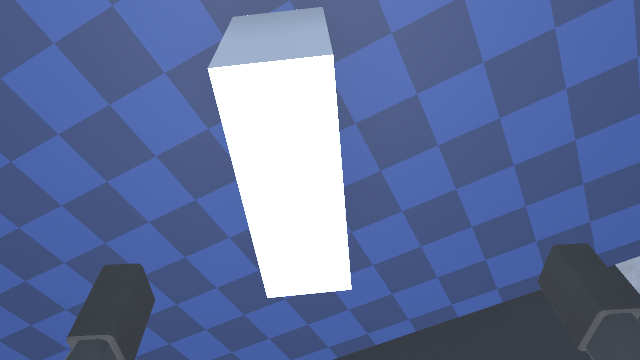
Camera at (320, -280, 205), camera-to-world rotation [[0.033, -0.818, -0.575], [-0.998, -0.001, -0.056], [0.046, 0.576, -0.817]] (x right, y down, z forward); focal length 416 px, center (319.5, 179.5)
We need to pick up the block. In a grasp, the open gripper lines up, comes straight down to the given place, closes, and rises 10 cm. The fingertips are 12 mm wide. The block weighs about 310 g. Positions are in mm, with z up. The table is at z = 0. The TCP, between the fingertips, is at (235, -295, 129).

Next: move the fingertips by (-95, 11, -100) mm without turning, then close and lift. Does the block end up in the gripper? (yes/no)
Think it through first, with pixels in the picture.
Open fingertips: (211, 259) and (390, 252)
Their height above the table: 29 mm
Way in: clear.
Between the pads: nothing. They close 4 mm to the side of it.
Answer: no
